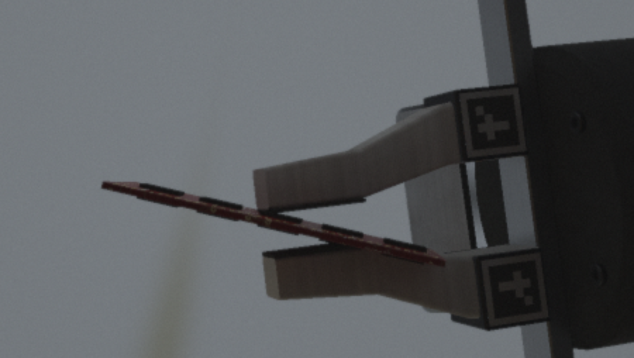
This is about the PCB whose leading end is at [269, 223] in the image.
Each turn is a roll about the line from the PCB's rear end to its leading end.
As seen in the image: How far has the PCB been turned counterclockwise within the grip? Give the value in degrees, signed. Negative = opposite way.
-19
